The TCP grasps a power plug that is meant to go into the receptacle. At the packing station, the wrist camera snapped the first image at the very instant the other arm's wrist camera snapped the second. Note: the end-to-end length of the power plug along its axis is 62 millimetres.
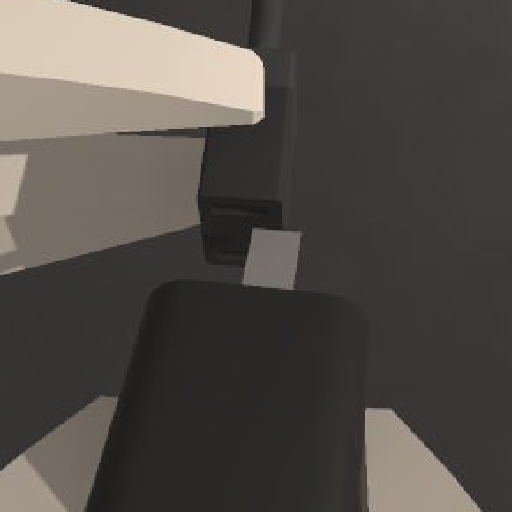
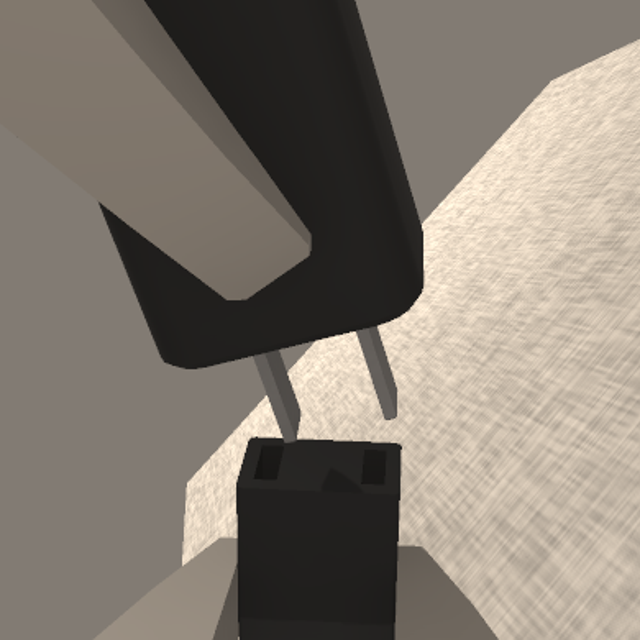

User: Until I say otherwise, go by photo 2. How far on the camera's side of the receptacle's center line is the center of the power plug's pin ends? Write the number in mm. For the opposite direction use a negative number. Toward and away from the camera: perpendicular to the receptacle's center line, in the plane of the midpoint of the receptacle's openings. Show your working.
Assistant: Photo 2: tip at (342, 418), receptacle at (321, 464)
Photo 1: tip at (276, 266), receptacle at (242, 233)
Let g be the gap along the axis, d the offset away from photo 2's camera, and s the offset to the right in photo 2
s ≈ 2.5 mm
In photo 2 it looks 5.5 mm out along the axis: 0.85 g + 0.53 d - 0.01 s = 5.5
In photo 1 it looks 5.2 mm across the axis (right is positive): 0.99 d + 0.16 s = 5.2
Solving: g = 3.5 mm, d = 4.8 mm
Answer: -4.8
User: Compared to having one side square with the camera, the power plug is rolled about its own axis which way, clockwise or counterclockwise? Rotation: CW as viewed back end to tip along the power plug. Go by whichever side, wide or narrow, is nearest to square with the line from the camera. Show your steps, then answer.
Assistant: Across its tip, its midline runs from (288, 431) to (398, 405)
Square to the camera, that would run from (288, 438) to (396, 398)
So it's rolled about 14° clockwise
Answer: clockwise
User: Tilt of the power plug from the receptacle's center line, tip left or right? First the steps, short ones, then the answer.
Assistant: Tip at (342, 418)
50 mm back along its center line: (210, 34)
If it were straight, that would be at (351, 14)
The difference has a component of 139.9 px left
At about 9.21 px/mm, that's 139.9 / 9.21 = 15.2 mm
Its back end leans asin(15.2 / 50) = 18° that way, so its tip points right
Answer: right
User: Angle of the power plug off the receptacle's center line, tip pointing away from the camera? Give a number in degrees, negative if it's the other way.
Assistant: 1
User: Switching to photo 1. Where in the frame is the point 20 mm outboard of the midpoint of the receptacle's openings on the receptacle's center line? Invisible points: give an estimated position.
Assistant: (226, 374)
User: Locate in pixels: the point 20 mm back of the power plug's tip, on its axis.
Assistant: (255, 384)
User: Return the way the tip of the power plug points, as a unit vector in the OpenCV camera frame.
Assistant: [0.11, -0.55, 0.83]
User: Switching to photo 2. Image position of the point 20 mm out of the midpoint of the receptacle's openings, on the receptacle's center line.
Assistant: (323, 312)
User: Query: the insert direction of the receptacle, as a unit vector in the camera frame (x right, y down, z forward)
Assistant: [-0.03, 0.95, 0.31]
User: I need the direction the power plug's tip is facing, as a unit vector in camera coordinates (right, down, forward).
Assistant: [0.27, 0.90, 0.33]
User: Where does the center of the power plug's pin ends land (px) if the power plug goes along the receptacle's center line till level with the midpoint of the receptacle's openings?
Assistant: (342, 443)
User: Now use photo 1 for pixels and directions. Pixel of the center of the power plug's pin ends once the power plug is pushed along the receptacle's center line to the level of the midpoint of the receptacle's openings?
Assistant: (278, 243)
